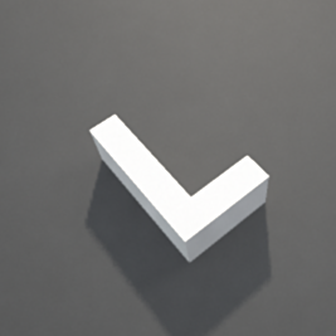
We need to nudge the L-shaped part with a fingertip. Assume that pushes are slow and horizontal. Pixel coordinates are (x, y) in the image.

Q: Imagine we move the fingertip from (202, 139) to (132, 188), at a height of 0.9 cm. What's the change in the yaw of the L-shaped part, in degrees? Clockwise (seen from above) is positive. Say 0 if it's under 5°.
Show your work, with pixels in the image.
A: In the image, it goes mostly left.
The center of mass is at (175, 190). Projected to the push's height, it's at (176, 194).
The push's line passes above the center of mass.
Pushing left, above the center of mass, turns it counterclockwise.
Answer: -26
